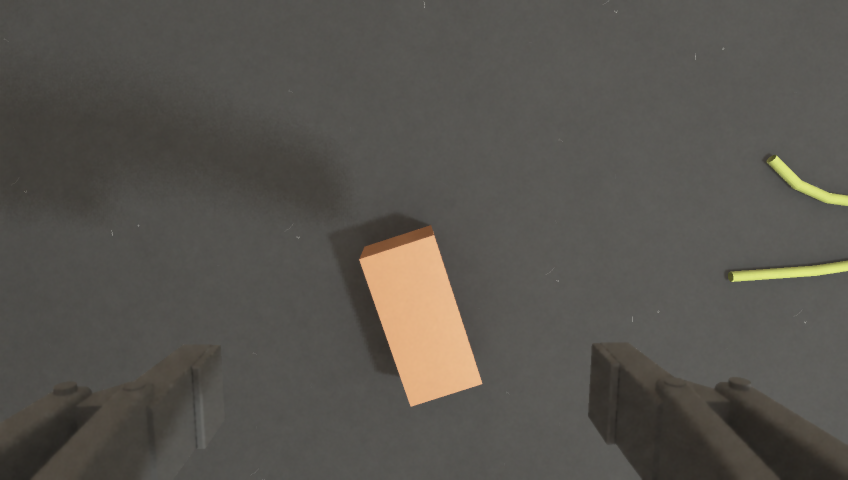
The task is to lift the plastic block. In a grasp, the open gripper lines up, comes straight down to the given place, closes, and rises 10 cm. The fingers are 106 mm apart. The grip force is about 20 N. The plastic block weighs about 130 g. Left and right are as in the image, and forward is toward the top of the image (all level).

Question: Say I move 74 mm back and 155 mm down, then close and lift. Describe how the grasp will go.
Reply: It slips out as the fingers close.
